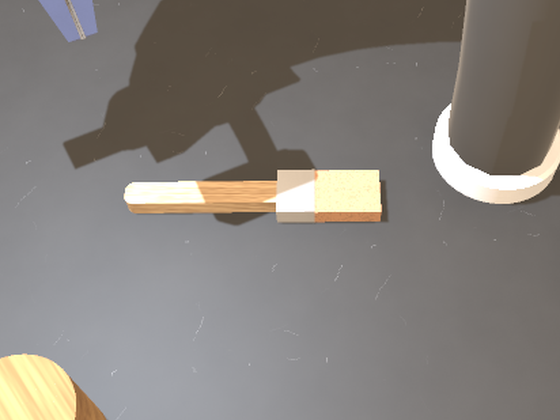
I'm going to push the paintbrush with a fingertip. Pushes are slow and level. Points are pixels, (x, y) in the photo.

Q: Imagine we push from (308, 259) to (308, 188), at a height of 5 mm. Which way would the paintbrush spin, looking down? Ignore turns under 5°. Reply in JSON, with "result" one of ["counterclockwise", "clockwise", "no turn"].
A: {"result": "counterclockwise"}
